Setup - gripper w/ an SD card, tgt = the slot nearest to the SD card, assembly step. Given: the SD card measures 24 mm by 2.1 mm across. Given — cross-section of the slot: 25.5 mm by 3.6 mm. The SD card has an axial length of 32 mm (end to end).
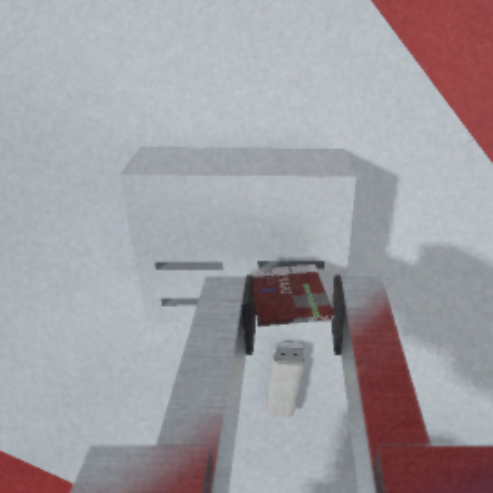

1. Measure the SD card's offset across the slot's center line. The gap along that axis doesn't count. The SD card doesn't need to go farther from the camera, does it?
Yes, it does.
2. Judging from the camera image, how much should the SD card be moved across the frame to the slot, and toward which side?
3 mm toward the right
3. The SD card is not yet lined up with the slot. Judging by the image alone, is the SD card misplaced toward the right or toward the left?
Toward the left
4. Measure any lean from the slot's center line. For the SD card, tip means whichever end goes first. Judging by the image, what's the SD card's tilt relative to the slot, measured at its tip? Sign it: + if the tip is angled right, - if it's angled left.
-7°
